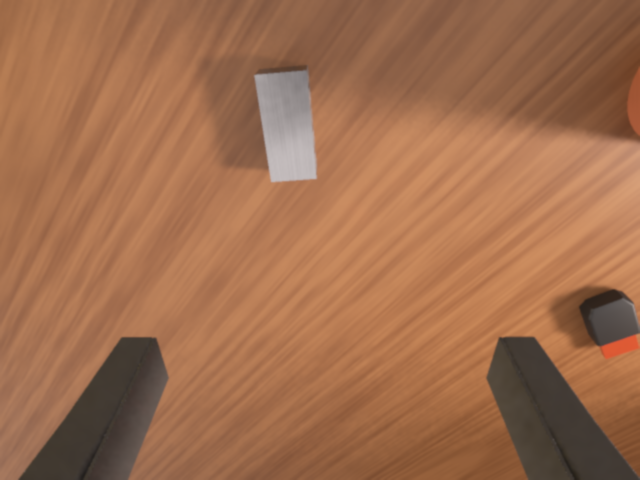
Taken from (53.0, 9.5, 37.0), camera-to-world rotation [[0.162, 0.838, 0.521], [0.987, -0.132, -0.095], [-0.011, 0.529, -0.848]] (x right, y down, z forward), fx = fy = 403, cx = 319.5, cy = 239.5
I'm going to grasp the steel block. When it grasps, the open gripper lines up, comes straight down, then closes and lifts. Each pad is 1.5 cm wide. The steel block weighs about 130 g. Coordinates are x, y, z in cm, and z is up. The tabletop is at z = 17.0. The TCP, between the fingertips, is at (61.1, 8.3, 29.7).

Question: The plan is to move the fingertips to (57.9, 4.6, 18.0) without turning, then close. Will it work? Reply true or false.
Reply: true
